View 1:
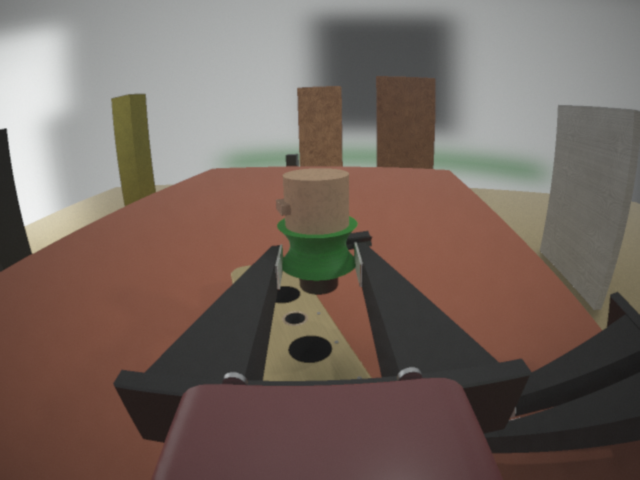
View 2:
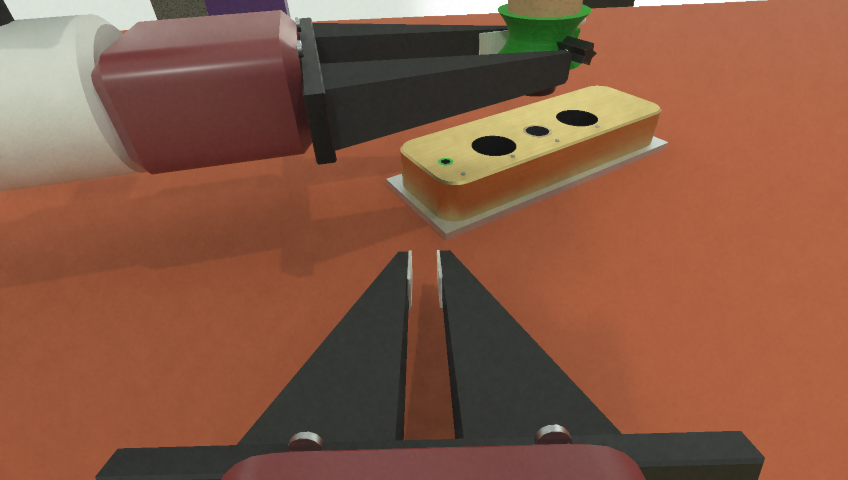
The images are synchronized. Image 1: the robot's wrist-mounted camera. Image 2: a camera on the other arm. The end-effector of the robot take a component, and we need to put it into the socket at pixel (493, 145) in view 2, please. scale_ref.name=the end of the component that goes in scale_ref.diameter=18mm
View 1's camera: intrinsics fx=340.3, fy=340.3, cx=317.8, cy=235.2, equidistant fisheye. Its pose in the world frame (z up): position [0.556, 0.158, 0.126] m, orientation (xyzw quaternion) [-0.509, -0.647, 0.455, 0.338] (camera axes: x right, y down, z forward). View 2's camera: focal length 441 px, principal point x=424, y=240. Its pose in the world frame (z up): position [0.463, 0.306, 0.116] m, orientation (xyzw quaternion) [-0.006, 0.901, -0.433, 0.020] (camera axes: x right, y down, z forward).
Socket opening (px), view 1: x=310, y=348
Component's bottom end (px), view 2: x=533, y=89
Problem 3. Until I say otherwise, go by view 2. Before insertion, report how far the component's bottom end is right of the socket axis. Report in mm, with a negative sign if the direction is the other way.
+15
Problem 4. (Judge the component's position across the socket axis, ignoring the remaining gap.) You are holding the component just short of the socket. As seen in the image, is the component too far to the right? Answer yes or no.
Yes
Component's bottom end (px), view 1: x=319, y=285
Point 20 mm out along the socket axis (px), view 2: x=497, y=102
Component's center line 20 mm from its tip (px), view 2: x=539, y=37
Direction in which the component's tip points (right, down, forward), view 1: [0.03, 0.93, 0.36]
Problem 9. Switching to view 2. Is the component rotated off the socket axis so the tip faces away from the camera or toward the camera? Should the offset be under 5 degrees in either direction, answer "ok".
ok
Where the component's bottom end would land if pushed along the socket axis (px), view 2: x=526, y=146
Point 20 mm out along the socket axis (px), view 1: x=308, y=313
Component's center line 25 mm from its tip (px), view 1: x=317, y=234
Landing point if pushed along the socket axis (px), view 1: x=320, y=330
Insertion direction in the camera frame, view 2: [0.03, 0.78, 0.62]
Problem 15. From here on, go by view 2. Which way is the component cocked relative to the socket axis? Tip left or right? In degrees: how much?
0 degrees
